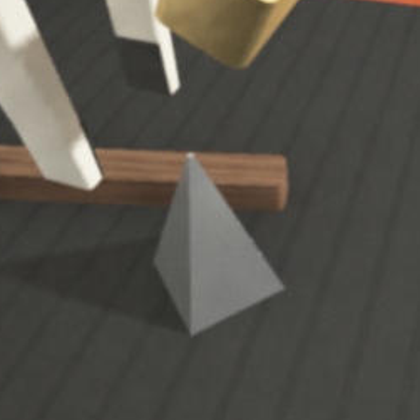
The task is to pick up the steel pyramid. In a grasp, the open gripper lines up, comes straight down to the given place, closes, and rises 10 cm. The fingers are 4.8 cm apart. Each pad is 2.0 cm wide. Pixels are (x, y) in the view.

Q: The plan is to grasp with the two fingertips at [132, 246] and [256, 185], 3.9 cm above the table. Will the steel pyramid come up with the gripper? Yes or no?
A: Yes
